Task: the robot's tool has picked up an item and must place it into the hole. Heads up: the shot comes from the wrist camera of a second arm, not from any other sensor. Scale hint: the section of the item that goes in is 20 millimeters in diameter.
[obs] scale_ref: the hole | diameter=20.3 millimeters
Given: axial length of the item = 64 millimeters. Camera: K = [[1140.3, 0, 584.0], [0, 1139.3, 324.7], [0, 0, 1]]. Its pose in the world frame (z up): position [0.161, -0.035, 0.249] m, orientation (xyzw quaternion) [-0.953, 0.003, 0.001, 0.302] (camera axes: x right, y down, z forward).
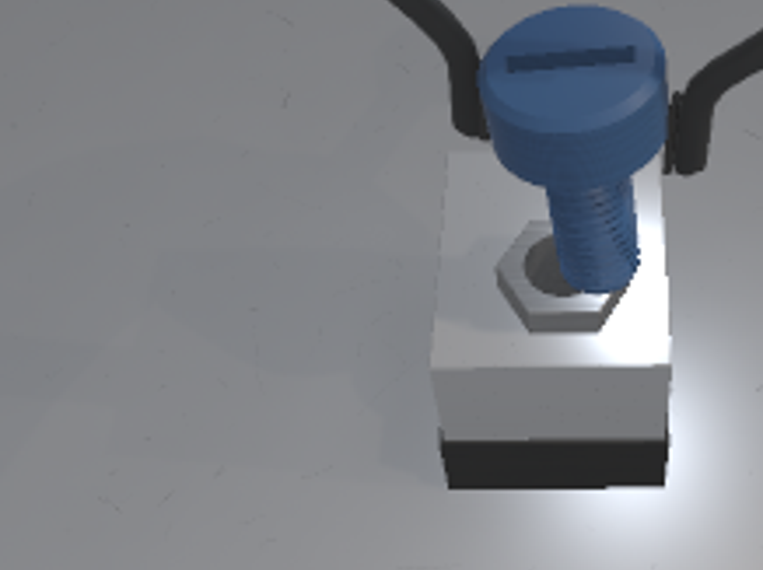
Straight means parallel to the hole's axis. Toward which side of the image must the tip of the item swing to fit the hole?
Left

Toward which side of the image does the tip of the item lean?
Right

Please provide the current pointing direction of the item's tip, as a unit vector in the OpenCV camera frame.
[0.11, 0.60, 0.79]

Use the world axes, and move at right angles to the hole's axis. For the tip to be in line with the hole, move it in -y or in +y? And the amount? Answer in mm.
+y, 5.2 mm

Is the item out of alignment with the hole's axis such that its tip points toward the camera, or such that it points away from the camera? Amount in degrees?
toward, 2°

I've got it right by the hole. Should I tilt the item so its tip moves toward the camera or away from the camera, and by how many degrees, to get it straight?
Tip away from the camera, 2°

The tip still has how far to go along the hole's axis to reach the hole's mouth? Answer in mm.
6.3 mm

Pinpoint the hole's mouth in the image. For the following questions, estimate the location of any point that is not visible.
[563, 264]

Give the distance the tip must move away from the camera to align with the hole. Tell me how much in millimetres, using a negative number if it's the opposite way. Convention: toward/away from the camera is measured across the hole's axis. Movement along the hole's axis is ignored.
+5.2

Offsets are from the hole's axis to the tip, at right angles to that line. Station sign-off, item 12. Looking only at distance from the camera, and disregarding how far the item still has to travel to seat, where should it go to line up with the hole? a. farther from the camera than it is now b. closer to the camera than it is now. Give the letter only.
a

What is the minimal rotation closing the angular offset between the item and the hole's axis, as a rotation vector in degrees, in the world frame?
[2, 6, 0]

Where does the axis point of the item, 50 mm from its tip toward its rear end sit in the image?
[577, 112]

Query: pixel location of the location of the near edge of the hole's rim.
[563, 297]

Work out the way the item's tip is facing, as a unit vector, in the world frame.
[0.10, -0.03, -0.99]

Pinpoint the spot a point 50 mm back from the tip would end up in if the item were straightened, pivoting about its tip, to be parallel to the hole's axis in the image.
[602, 116]

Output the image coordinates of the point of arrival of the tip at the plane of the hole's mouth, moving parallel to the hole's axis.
[600, 280]

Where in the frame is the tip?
[600, 265]

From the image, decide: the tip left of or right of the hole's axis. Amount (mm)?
right, 9.1 mm

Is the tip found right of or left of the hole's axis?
right

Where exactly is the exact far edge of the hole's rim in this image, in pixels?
[563, 233]
